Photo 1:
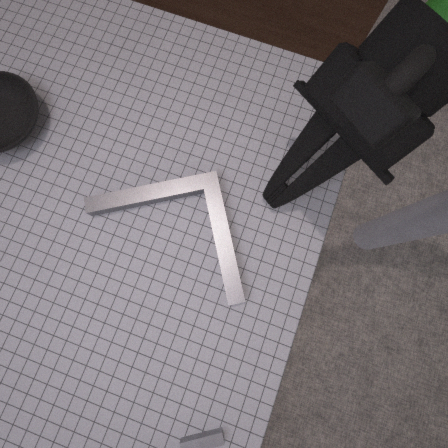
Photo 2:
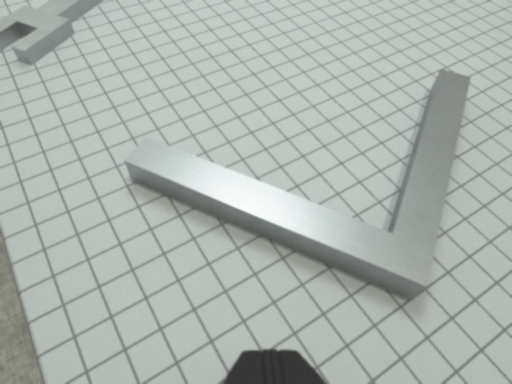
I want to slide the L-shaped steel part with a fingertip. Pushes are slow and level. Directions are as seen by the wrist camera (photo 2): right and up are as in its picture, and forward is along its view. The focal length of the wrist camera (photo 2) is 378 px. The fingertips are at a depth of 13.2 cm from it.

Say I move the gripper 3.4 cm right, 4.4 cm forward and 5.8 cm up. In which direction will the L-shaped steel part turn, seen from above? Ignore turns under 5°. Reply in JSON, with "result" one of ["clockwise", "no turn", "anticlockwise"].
{"result": "no turn"}

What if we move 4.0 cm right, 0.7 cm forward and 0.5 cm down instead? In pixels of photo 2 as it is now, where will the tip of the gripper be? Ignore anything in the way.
(378, 360)
